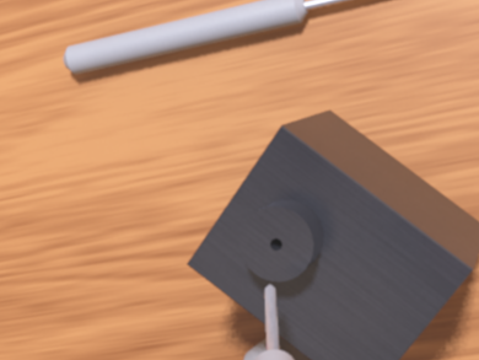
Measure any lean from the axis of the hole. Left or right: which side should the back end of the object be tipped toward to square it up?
Left
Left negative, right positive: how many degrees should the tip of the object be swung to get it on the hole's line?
16°
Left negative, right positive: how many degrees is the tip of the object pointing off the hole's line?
-16°
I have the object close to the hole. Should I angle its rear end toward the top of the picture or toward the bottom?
Top
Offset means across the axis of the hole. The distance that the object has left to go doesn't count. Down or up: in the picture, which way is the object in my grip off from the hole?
down
